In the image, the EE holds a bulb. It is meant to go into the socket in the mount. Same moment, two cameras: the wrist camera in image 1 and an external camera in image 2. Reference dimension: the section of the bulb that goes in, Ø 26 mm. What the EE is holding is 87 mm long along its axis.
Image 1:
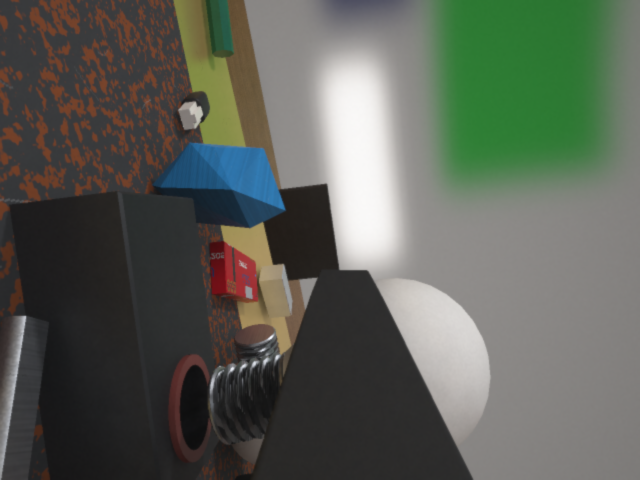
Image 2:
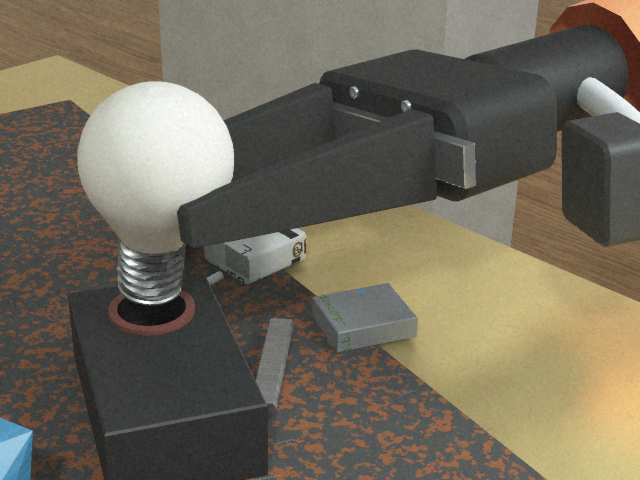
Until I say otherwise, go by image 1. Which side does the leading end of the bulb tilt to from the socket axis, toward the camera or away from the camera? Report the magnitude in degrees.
Away, 7°
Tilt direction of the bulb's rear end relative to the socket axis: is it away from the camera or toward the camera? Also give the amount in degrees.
Toward, 7°
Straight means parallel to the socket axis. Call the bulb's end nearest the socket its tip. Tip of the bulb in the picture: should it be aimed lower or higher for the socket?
higher
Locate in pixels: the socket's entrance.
(195, 406)
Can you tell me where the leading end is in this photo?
(223, 405)
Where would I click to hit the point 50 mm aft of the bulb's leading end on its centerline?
(367, 373)
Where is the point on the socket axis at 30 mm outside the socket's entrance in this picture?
(283, 398)
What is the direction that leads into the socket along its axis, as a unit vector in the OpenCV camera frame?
[-0.99, 0.11, 0.08]
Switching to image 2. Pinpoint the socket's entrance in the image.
(151, 307)
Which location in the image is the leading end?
(149, 286)
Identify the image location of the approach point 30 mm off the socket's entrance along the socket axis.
(147, 241)
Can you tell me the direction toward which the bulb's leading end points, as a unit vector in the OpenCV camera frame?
[-0.13, 0.80, 0.58]
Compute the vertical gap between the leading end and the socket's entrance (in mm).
9.4 mm
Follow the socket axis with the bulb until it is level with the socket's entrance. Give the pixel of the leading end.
(151, 306)
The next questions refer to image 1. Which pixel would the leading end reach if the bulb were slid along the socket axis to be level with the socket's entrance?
(196, 407)
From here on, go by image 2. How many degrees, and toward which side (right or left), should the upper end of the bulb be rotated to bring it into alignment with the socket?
5° to the left
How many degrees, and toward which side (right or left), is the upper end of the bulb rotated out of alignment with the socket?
5° to the right
